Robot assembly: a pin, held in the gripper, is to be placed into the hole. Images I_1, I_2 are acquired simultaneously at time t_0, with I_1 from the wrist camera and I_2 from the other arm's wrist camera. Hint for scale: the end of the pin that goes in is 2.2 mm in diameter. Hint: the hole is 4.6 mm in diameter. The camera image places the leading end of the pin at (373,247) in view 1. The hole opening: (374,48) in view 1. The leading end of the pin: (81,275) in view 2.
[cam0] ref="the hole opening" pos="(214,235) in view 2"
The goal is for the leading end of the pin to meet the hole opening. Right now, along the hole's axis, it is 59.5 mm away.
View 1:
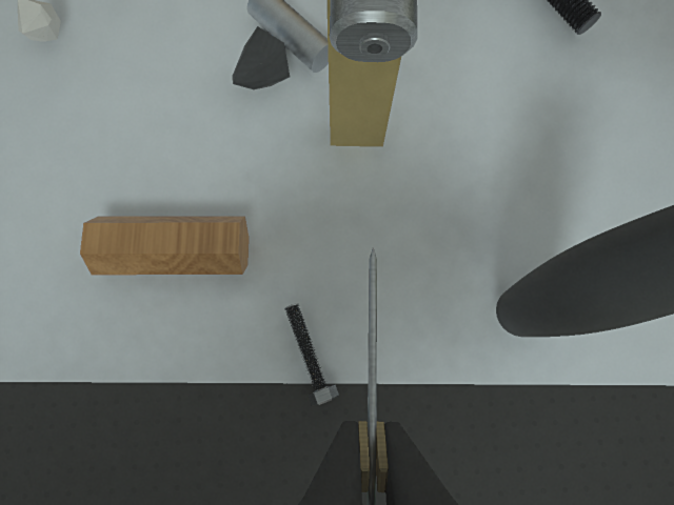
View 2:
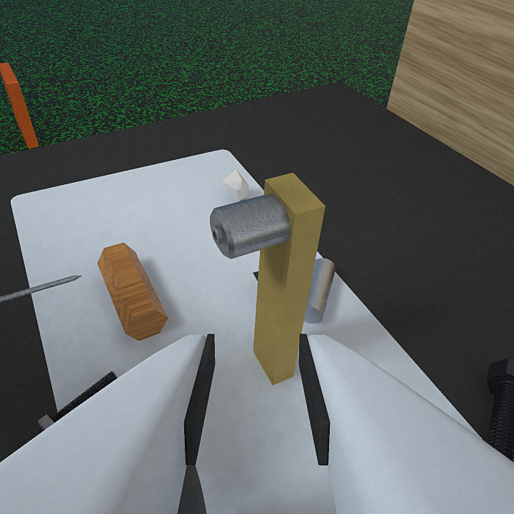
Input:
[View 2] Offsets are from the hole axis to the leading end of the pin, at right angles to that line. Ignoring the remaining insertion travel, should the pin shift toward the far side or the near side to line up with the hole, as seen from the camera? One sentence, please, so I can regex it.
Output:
It should shift toward the near side.
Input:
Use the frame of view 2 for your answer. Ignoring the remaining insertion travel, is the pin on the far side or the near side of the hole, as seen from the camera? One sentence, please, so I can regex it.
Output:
It is on the far side.
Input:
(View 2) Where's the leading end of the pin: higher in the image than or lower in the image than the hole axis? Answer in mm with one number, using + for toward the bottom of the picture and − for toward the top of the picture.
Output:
1
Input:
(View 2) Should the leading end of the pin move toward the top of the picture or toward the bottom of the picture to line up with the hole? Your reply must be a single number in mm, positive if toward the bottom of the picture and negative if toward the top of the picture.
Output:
-1
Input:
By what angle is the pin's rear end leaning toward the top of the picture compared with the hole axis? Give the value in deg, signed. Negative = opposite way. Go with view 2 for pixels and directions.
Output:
0
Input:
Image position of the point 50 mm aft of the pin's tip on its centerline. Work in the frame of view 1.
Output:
(371,447)
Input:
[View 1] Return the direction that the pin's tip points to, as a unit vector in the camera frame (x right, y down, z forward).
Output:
[0.02, -0.97, 0.22]
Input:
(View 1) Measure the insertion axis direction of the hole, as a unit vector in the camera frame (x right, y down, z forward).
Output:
[0.02, -0.97, 0.23]
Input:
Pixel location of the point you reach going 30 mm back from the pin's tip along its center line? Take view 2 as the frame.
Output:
(2,298)
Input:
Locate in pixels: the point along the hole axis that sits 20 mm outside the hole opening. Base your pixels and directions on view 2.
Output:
(173,247)
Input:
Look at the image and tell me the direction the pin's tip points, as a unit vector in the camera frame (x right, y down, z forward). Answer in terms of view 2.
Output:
[0.89, -0.29, 0.35]
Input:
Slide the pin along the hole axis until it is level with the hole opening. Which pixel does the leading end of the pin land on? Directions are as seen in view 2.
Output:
(214,237)
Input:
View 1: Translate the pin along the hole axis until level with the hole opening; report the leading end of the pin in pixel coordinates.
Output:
(374,51)
